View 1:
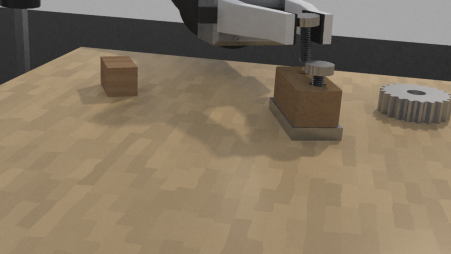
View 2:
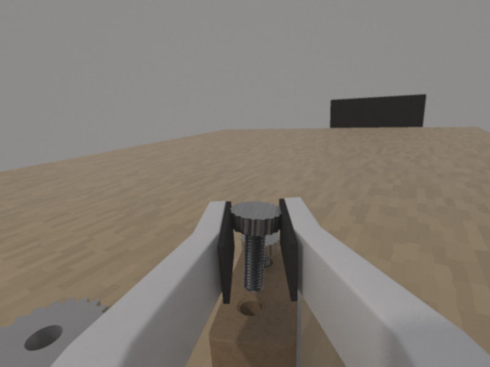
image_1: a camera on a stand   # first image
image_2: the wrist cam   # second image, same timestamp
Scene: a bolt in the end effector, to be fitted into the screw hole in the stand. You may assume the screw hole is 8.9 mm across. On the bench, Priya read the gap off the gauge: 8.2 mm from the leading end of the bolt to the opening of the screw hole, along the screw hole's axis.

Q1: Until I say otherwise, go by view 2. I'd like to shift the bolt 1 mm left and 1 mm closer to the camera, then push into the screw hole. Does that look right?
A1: Not yet. Tilt the bolt's upper end 5° left, pivoting on its tip. Then make that move, and guide it straight in.
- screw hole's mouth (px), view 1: (304, 72)
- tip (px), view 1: (304, 61)
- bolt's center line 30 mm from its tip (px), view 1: (305, 18)
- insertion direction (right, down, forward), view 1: [-0.05, 0.95, 0.32]
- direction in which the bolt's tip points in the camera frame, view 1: [0.02, 0.93, 0.36]
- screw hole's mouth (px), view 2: (250, 305)
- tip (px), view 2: (253, 286)
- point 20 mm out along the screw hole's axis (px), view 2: (248, 261)
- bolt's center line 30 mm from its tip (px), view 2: (256, 215)
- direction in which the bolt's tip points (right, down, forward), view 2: [-0.03, 0.97, 0.26]
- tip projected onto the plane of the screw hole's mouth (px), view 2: (254, 304)
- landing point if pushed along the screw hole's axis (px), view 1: (303, 72)
